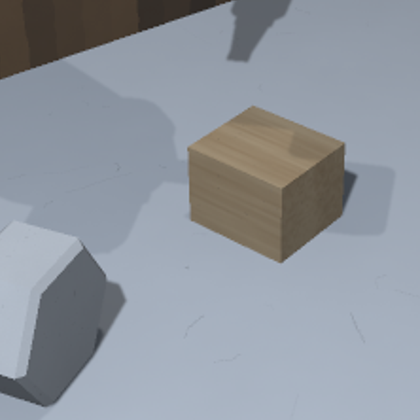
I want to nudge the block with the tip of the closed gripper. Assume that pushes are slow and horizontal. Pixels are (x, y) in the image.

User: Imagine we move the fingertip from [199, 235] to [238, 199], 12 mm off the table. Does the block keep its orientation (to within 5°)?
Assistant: No.
